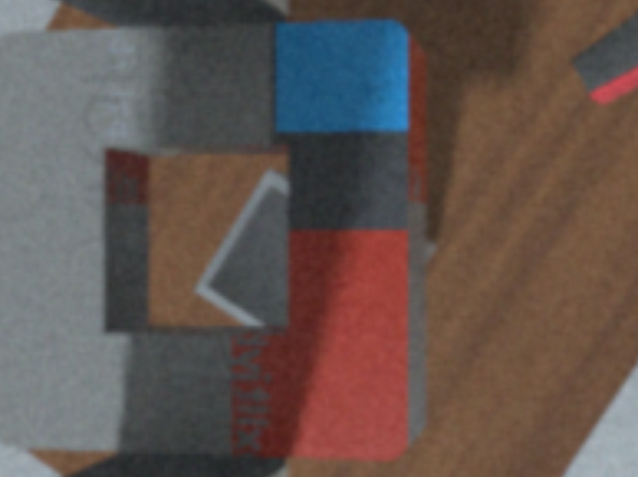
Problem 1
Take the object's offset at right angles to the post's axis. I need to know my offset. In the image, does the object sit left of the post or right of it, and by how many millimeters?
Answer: Left of it, 5 mm

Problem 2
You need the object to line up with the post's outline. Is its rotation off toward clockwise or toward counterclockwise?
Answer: It's off toward counterclockwise.

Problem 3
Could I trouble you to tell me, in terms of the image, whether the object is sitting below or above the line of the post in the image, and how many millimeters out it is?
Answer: Above, 4 mm

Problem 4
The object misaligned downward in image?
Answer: No
